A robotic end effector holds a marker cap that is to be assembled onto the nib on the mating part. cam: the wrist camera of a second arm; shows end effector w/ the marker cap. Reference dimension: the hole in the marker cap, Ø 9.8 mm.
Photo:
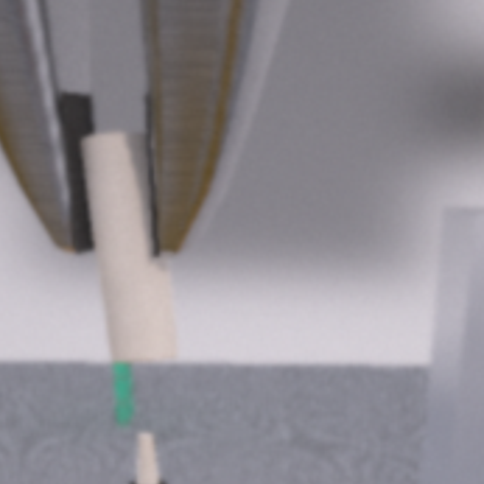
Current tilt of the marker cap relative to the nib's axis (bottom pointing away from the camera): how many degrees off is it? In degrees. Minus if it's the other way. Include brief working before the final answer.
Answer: If it were straight, the marker cap would be seen about 79° from end-on
It's seen about 87° from end-on
Its tail end leans 87 - 79 = 8° away from the camera, so its bottom points towards the camera
Final answer: -8
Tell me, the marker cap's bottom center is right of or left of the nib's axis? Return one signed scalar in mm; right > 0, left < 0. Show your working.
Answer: Bottom at [144, 358], nib at [145, 434]
Gap along the axis ≈ 14.3 mm
Pushed straight on, it lands at [148, 432]
Its miss has a component of 3.6 px right
Scale that way ≈ 5.09 px/mm
Offset = 3.6 / 5.09 = 0.7 mm
Final answer: +0.7
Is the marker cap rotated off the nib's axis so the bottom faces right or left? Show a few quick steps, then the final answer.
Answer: Bottom at [144, 358]
30 mm back along its center line: [123, 187]
If it were straight, that would be at [136, 186]
The difference has a component of 12.3 px left
At about 5.65 px/mm, that's 12.3 / 5.65 = 2.2 mm
Its tail end leans asin(2.2 / 30) = 4° that way, so its bottom points right
Final answer: right
